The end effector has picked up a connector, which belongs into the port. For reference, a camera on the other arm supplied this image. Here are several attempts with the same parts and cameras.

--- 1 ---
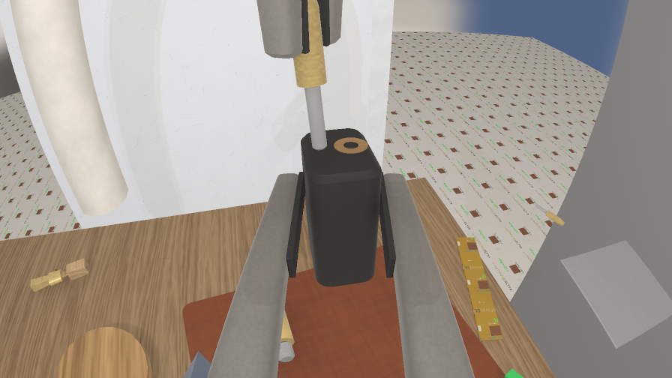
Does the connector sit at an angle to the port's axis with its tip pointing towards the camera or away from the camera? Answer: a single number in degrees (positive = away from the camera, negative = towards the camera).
-2.5
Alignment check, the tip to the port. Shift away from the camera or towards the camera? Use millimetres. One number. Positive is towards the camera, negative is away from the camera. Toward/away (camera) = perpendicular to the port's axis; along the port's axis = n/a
-6

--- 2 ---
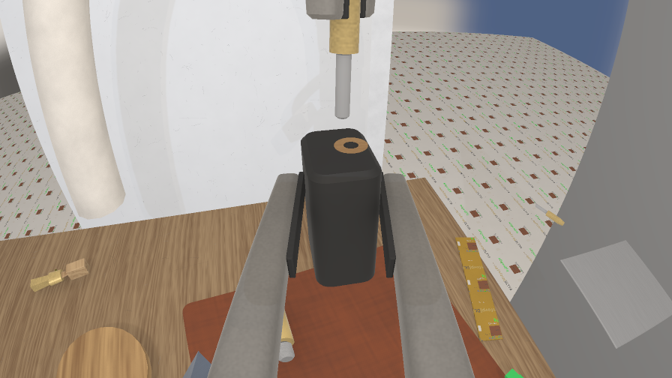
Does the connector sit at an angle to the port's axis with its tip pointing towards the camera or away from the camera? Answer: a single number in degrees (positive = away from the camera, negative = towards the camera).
-4.0
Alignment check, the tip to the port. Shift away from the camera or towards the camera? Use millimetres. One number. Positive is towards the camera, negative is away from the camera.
-1
